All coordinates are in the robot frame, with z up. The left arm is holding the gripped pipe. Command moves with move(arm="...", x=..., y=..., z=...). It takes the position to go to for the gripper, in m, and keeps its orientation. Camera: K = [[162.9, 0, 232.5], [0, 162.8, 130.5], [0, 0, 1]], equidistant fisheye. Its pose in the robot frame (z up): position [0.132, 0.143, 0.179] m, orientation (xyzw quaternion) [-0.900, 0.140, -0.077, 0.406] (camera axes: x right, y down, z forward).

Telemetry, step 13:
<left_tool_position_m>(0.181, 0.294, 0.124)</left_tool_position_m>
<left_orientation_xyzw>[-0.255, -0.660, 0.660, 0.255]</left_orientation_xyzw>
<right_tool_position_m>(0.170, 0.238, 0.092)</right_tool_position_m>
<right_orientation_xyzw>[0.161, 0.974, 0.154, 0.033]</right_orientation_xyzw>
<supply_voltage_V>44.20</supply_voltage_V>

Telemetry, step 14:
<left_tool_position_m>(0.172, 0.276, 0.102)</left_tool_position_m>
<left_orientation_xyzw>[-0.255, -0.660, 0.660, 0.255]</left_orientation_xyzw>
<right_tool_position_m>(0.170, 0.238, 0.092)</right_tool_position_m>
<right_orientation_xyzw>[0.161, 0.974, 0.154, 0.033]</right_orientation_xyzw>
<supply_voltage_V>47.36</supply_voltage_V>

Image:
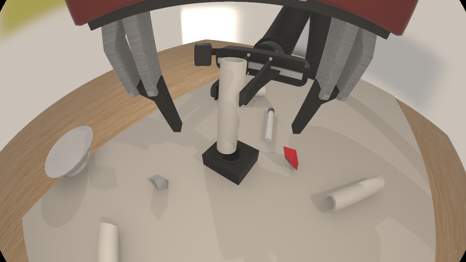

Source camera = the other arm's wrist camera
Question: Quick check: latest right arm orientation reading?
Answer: [0.161, 0.974, 0.154, 0.033]
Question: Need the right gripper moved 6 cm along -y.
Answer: move(arm="right", x=0.170, y=0.178, z=0.092)
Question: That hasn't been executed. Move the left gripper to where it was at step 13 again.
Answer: move(arm="left", x=0.181, y=0.294, z=0.124)
